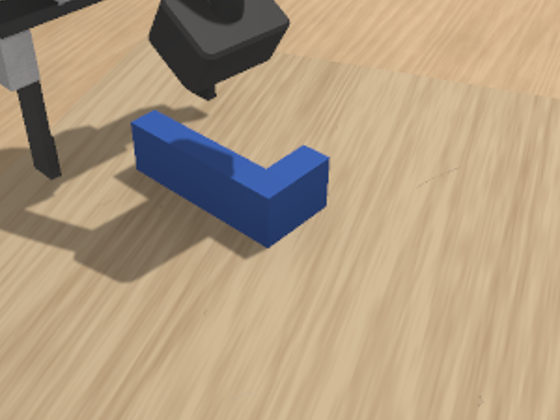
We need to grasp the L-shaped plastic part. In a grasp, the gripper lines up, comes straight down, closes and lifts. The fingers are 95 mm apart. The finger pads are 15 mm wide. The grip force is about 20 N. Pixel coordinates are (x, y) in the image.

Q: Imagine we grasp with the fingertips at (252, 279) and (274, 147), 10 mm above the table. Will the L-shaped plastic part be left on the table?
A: No.
